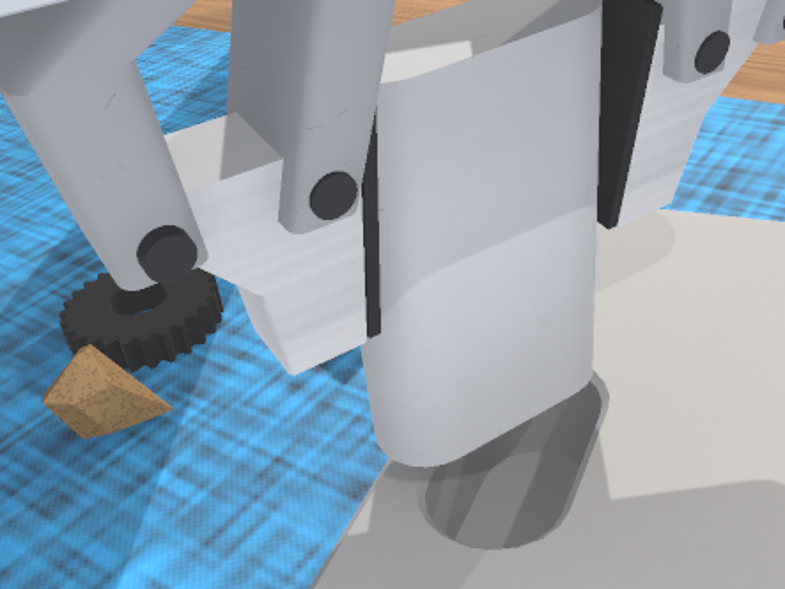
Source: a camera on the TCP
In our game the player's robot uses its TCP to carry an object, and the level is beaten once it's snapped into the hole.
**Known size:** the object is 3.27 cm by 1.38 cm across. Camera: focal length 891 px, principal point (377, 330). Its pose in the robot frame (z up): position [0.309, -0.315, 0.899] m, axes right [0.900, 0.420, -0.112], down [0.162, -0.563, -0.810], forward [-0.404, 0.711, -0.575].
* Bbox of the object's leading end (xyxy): [375, 337, 592, 466]
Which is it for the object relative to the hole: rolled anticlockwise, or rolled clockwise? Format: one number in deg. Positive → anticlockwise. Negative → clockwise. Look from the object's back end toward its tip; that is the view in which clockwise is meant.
-33.2
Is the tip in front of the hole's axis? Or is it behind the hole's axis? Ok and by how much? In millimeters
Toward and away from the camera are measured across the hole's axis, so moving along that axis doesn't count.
3.2 mm behind
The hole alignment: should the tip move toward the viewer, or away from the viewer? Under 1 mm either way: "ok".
Toward
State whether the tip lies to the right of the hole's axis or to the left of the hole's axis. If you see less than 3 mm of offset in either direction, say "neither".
Left
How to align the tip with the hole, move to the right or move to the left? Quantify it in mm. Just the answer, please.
3.9 mm right
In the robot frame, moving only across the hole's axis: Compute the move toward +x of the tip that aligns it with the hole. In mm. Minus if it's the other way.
+4.7
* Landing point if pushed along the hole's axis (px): (487, 425)
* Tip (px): (486, 397)
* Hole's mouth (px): (517, 440)
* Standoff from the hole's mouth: 4.9 mm
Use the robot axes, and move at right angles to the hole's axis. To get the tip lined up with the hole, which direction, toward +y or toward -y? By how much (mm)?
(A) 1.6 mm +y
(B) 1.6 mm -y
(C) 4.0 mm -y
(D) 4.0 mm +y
B
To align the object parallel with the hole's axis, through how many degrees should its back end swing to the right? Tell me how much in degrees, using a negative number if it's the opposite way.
+0.5
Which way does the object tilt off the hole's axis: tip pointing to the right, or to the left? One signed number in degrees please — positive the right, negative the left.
+0.5
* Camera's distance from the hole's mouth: 12.1 cm
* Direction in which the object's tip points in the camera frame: [0.12, 0.80, 0.59]
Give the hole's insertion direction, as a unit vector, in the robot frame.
[0.00, 0.00, -1.00]
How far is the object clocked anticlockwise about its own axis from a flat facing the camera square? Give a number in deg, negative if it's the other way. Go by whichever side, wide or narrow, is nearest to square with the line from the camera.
+35.0
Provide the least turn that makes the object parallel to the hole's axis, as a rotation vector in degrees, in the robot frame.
[-1, 0, 0]
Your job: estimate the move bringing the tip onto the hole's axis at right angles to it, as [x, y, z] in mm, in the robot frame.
[4.7, -1.6, 0.0]
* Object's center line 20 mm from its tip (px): (477, 271)
